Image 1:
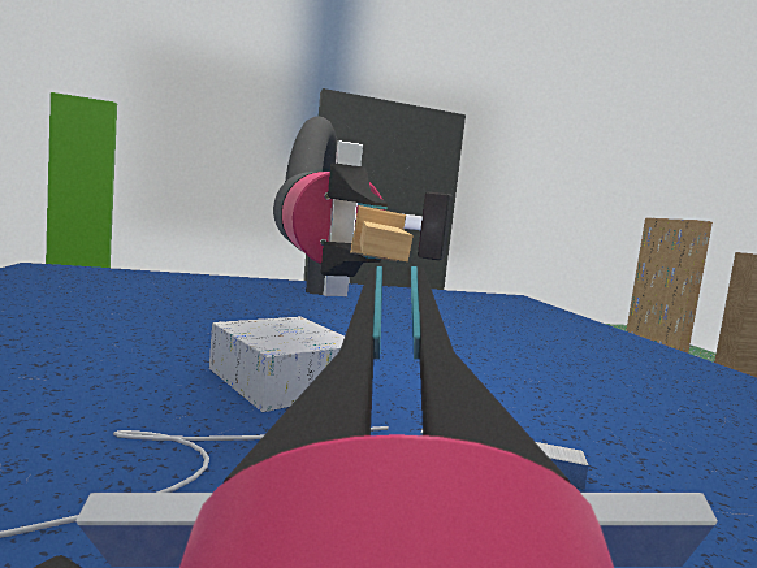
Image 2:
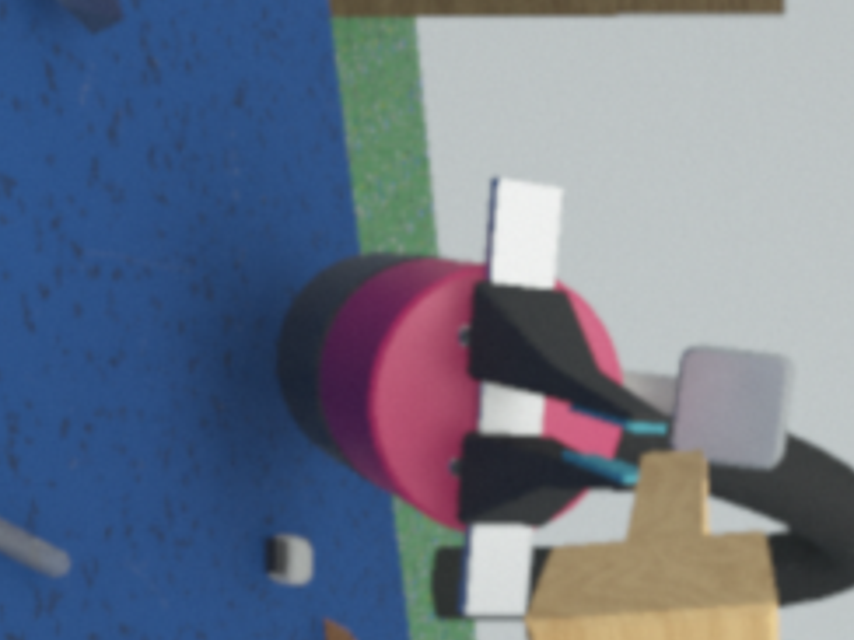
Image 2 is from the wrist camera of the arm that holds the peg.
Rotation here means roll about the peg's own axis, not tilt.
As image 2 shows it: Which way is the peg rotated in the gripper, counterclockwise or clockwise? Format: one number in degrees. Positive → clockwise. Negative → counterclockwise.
-5
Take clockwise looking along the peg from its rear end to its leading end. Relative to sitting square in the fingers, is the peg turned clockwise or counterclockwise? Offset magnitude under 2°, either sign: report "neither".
Counterclockwise
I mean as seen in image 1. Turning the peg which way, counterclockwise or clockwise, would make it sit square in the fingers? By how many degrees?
Counterclockwise, 5°
